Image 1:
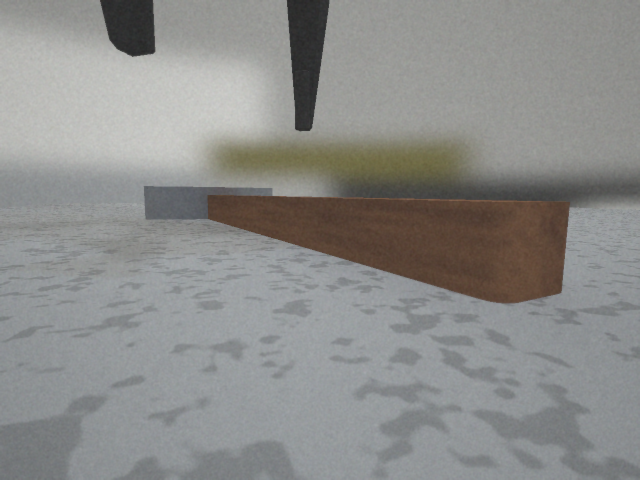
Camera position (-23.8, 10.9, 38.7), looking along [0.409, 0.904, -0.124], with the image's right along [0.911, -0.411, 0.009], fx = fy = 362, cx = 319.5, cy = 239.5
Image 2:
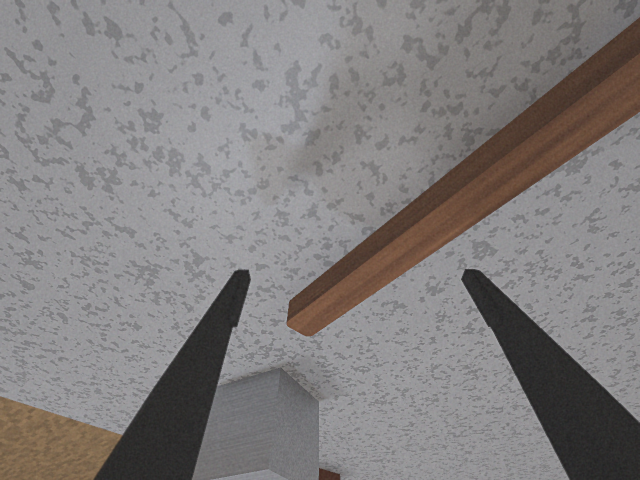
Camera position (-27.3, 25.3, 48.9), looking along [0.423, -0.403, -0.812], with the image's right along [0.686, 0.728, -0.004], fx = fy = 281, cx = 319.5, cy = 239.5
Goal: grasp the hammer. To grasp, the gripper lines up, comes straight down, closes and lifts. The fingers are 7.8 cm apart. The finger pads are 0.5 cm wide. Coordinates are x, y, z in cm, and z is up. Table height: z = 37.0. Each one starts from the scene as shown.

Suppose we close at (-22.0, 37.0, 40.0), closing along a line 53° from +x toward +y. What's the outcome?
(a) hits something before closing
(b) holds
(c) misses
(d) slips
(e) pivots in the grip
c

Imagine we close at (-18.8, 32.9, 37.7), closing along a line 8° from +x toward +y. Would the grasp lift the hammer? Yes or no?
Yes

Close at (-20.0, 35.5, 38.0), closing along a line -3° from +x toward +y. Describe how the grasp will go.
It's held firmly, and lifts cleanly.

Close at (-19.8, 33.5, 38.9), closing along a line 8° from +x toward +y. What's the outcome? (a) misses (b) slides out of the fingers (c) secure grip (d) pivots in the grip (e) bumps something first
a

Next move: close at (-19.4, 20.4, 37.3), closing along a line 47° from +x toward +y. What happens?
It swings in the fingers, since they grip too far from its center of mass.

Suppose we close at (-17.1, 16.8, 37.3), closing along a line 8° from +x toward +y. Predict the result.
It swings in the fingers, since they grip too far from its center of mass.
